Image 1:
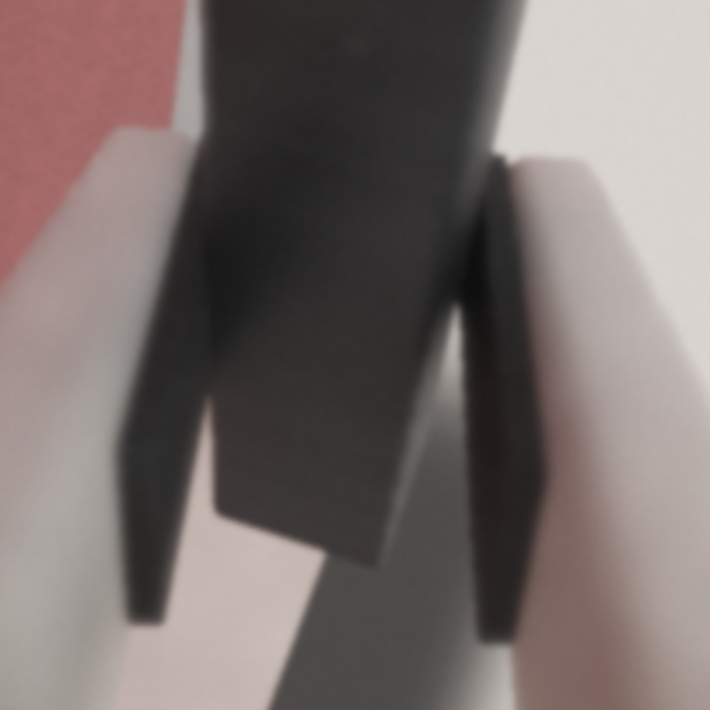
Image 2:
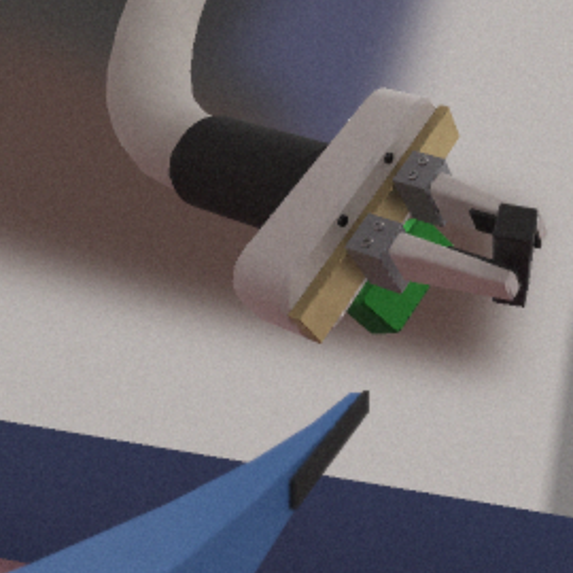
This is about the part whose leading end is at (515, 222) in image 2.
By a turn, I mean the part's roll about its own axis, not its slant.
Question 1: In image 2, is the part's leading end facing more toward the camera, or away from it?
Toward
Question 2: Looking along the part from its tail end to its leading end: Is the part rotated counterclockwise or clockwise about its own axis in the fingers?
Clockwise
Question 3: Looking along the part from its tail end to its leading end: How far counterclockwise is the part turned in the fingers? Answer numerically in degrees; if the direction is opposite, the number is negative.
-16
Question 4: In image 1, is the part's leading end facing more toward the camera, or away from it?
Away
